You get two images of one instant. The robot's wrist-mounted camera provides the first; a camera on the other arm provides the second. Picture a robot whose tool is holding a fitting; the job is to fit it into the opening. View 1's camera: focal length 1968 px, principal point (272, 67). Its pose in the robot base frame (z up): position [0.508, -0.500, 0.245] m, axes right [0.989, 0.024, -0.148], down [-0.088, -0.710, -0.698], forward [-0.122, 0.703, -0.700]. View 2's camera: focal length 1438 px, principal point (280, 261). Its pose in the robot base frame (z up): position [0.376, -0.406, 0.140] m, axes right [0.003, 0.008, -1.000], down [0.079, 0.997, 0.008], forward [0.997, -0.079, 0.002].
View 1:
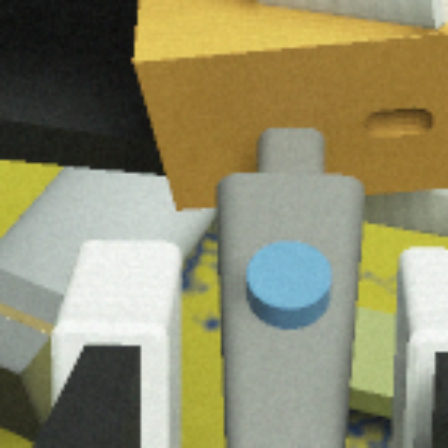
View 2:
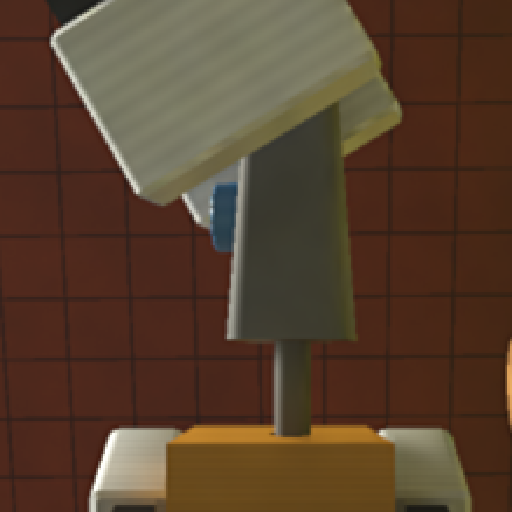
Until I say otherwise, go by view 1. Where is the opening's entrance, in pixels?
(398, 122)

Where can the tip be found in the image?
(291, 138)

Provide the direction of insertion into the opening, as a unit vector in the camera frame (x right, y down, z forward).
[0.02, -0.72, 0.70]

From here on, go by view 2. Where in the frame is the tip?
(293, 435)

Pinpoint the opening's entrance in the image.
(285, 433)

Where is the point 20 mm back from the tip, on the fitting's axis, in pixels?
(293, 185)

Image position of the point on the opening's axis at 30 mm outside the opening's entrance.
(285, 85)

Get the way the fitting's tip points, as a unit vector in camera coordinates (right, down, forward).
[0.00, 1.00, -0.08]

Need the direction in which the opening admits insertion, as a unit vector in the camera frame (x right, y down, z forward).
[0.00, 1.00, -0.08]

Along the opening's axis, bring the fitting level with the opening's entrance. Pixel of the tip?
(293, 437)

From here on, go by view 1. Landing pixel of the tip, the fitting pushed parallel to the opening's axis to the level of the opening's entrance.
(291, 137)

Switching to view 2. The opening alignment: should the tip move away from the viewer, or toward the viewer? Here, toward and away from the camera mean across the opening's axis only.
away

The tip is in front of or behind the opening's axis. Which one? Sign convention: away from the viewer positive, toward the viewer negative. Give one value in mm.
-8.0

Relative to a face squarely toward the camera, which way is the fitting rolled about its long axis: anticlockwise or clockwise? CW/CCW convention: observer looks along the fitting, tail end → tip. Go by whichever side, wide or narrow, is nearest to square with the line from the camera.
clockwise

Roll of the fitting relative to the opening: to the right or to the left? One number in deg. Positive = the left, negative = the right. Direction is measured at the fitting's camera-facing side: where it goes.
9

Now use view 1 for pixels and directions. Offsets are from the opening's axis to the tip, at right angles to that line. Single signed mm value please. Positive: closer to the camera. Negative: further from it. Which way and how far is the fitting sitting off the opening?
-1.6

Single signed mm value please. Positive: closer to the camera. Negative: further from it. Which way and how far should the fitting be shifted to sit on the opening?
1.6
